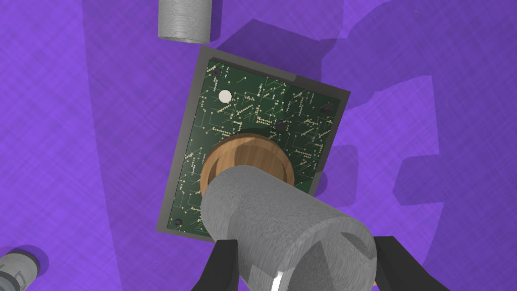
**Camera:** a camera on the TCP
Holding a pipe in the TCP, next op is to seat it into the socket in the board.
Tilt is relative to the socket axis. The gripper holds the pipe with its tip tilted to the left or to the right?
The tip is tilted to the left.

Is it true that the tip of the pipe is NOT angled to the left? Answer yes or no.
no

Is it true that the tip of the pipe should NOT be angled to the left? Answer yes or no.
yes

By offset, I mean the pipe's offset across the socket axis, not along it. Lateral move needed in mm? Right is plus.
5.9 mm

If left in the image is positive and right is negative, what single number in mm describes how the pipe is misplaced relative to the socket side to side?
+5.9 mm
